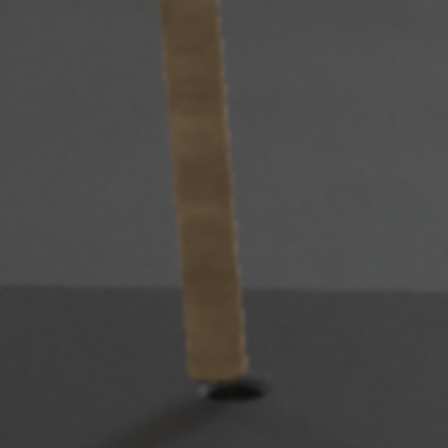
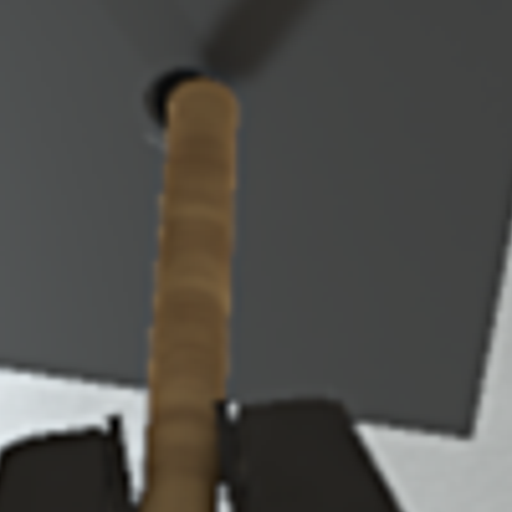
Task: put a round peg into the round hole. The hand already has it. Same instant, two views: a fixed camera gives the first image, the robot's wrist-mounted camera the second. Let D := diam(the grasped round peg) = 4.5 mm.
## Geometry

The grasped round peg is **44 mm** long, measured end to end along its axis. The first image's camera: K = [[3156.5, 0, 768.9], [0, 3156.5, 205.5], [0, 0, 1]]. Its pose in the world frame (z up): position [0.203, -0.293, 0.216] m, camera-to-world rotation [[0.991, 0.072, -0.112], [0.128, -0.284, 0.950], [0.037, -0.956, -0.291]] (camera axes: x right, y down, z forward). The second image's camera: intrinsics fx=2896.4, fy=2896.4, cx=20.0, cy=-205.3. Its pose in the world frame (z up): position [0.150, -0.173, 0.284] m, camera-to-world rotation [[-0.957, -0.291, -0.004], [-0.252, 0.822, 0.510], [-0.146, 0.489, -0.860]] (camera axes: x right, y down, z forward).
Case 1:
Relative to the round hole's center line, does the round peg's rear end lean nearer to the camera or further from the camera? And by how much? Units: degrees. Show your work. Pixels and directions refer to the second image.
Leading end at (203, 104)
30 mm back along its center line: (186, 399)
If it were straight, that would be at (156, 407)
The difference has a component of 12.4 px nearer to the camera
At about 13.3 px/mm, that's 12.4 / 13.3 = 0.9 mm
Its rear end leans asin(0.9 / 30) = 2° that way, so its leading end points further from the camera
Final answer: 2° nearer
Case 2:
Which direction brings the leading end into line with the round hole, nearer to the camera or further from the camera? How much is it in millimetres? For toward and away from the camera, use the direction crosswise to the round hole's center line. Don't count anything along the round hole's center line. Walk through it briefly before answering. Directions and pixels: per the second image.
The second image: leading end at (203, 104), round hole at (186, 102)
The first image: leading end at (218, 376), round hole at (234, 389)
Let g be the gap along the axis, d the offset away from the second image's camera, and s the offset to the right in the second image
s ≈ 1.1 mm
In the second image it looks -0.1 mm out along the axis: 0.59 g + 0.81 d = -0.1
In the first image it looks 1.1 mm out along the axis: 0.94 g + 0.34 d + 0.05 s = 1.1
Solving: g = 1.6 mm, d = -1.3 mm
Final answer: 1.3 mm further
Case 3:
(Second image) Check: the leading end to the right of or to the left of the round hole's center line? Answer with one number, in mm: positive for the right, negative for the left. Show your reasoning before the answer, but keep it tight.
Leading end at (203, 104), round hole at (186, 102)
Gap along the axis ≈ 1.6 mm
Pushed straight in, it lands at (205, 90)
Its miss has a component of 16.9 px to the right
Scale that way ≈ 15.0 px/mm
Offset = 16.9 / 15.0 = 1.1 mm
Final answer: +1.1
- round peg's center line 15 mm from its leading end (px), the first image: (204, 199)
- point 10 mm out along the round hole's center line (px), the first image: (233, 272)
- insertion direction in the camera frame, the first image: [-0.04, 0.96, 0.29]
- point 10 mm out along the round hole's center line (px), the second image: (171, 193)
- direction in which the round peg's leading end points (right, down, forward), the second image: [0.09, -0.47, 0.88]
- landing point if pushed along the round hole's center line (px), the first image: (218, 394)
